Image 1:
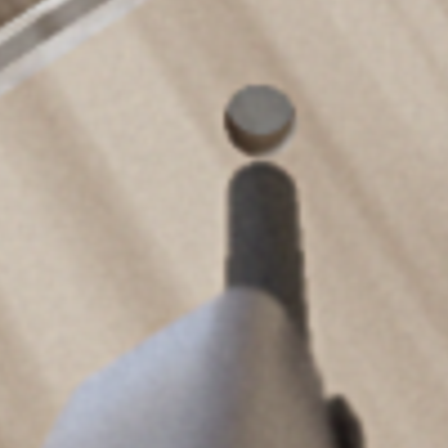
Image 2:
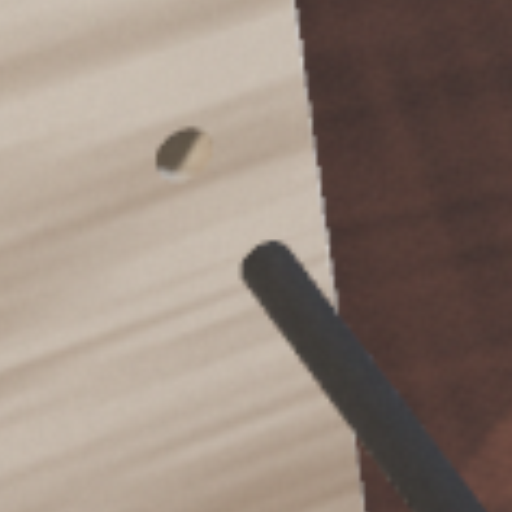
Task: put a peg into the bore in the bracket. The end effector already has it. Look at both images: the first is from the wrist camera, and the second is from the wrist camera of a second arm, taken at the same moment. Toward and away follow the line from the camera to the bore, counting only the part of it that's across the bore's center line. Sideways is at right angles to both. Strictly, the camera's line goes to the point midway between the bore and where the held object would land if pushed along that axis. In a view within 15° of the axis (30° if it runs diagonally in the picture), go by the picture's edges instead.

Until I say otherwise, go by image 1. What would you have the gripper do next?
It's lined up and straight, so slide it straight in.
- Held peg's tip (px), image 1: [262, 197]
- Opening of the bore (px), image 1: [260, 121]
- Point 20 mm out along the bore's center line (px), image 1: [264, 227]
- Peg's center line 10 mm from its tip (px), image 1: [264, 258]
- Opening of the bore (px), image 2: [184, 154]
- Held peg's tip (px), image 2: [266, 265]
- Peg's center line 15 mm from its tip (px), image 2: [354, 383]
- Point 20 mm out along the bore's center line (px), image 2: [294, 303]
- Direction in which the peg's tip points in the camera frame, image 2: [-0.45, -0.61, 0.65]
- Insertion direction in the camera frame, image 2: [-0.45, -0.61, 0.66]
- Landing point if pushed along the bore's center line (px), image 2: [184, 154]
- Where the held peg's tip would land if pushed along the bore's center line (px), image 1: [259, 120]
